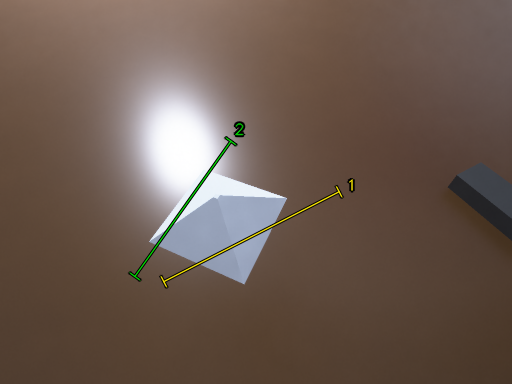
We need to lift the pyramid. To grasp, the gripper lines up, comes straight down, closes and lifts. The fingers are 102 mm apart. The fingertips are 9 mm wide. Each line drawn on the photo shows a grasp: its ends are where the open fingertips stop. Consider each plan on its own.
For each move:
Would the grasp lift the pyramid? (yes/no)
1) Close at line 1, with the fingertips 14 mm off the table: no
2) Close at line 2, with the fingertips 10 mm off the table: no
